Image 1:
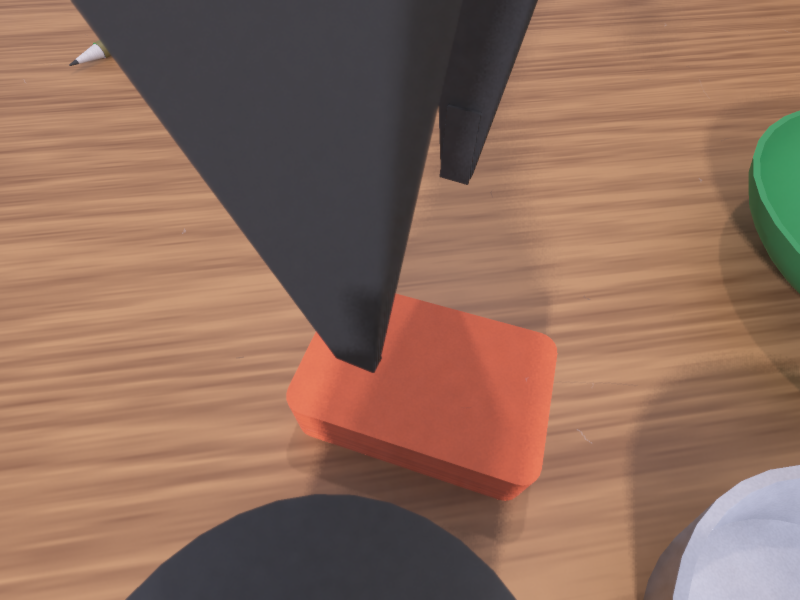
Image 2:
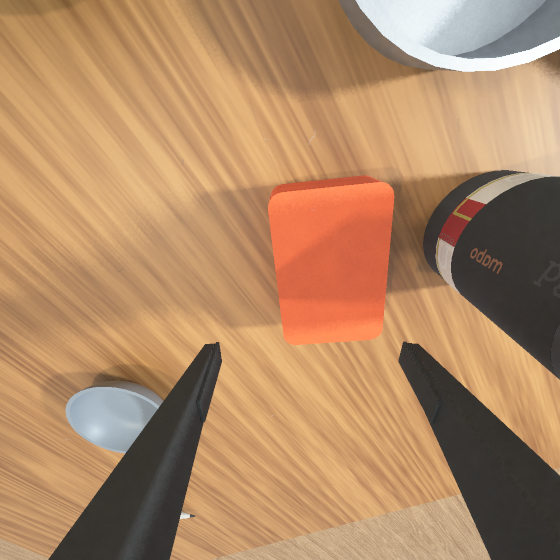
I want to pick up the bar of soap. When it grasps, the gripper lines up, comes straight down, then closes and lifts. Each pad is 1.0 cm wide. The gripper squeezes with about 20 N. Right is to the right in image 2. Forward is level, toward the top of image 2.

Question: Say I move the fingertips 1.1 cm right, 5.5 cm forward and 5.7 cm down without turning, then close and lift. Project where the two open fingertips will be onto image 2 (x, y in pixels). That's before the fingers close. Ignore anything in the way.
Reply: (256, 187) and (401, 185)

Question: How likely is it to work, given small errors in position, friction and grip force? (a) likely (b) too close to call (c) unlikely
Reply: b

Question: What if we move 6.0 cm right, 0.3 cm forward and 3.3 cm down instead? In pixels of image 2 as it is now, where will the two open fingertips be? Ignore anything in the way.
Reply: (352, 303) and (496, 302)

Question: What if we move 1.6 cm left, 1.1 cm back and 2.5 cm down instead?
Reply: (202, 333) and (344, 333)

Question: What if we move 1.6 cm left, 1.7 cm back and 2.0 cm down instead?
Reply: (201, 348) and (346, 348)

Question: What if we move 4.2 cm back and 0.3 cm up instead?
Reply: (228, 425) and (383, 426)

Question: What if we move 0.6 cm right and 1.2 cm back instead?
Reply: (236, 373) and (407, 373)

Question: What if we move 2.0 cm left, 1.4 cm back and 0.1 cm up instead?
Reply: (175, 377) and (345, 377)

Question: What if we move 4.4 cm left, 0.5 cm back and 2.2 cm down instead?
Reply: (142, 327) and (289, 326)

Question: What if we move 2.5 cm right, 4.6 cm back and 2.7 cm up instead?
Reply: (282, 490) and (468, 491)
